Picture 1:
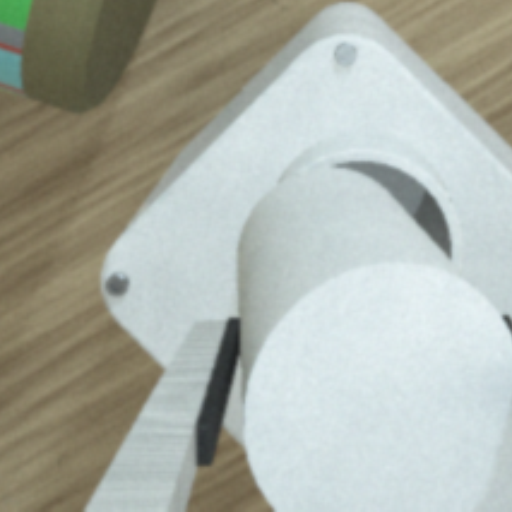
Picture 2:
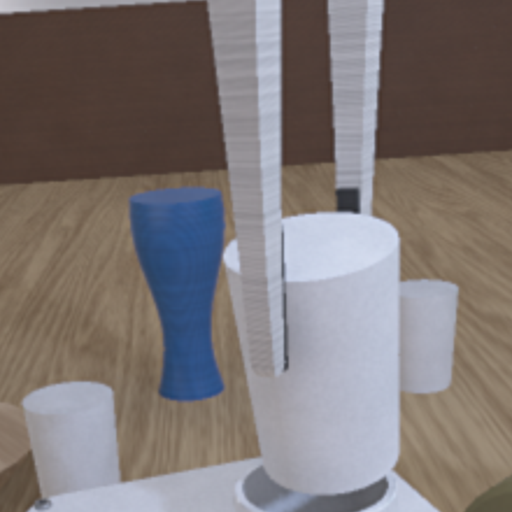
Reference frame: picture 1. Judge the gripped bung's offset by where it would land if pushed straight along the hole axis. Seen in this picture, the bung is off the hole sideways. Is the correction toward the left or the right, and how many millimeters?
Toward the right, 5.9 mm
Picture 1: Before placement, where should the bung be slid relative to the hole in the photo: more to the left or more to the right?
It should be slid more to the right.
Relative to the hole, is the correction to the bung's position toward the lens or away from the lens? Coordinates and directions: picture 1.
Away from the lens
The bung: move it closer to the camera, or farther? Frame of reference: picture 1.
Farther
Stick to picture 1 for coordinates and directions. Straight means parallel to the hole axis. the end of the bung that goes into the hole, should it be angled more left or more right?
right
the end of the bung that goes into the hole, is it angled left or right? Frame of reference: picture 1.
left
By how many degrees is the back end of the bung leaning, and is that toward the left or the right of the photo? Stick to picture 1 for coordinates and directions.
10.2°, toward the right.
